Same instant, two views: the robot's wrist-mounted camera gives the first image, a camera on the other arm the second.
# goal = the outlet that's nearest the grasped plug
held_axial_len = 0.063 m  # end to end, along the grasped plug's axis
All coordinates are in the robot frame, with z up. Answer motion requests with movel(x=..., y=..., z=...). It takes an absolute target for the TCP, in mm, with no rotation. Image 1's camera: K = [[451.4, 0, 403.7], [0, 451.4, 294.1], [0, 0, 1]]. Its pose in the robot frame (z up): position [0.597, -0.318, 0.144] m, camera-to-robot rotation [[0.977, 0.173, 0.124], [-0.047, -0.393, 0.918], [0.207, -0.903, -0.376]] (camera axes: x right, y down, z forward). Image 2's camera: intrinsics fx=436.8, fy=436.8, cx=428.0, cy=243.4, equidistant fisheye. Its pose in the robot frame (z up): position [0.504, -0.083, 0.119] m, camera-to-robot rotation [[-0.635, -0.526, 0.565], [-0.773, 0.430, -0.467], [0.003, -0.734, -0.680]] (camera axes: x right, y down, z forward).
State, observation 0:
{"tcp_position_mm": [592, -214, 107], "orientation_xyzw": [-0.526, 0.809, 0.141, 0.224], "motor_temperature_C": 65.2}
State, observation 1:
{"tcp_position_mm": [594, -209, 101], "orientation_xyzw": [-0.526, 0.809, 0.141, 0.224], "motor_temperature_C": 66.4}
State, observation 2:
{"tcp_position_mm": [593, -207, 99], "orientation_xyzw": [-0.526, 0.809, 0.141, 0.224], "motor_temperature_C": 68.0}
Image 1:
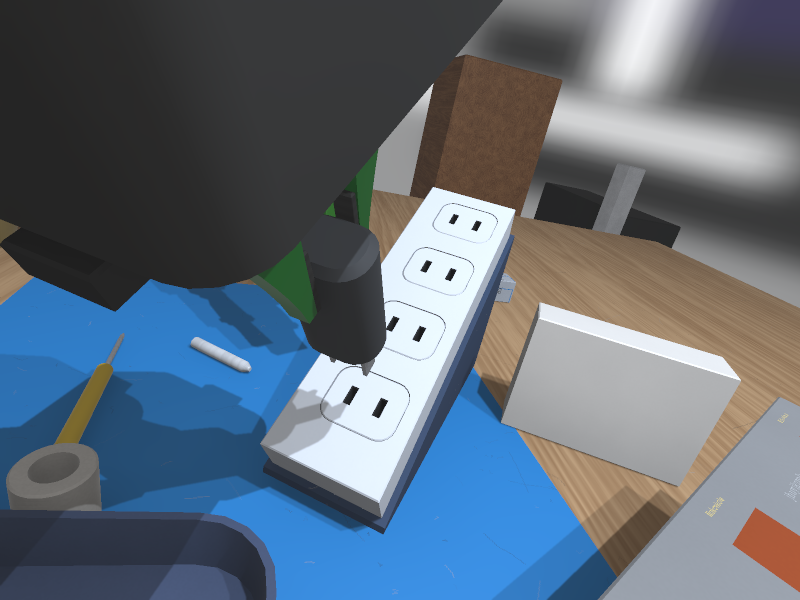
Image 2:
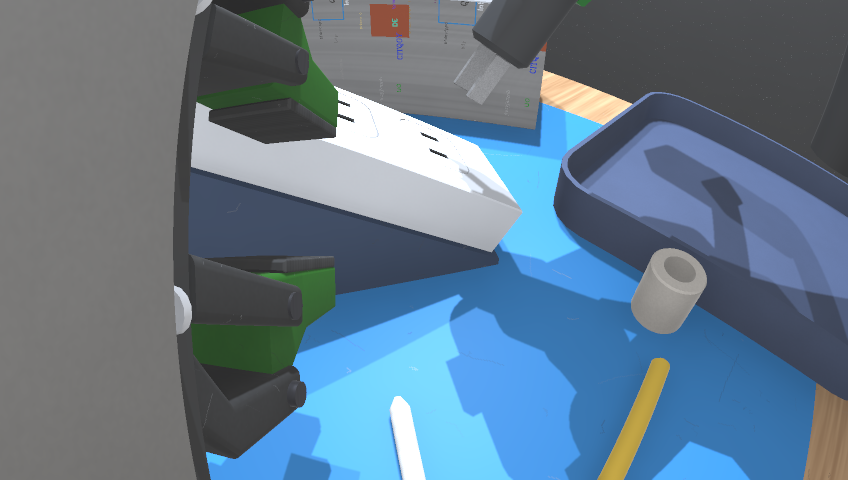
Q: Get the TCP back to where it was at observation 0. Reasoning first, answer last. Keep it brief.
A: Now at [593, -207, 99]
Move by [-1, -7, 8]
x: 593 - 1 = 592
y: -207 - 7 = -214
z: 99 + 8 = 107
Answer: movel(x=592, y=-214, z=107)

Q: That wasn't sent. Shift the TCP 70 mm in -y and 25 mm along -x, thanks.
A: movel(x=568, y=-277, z=99)
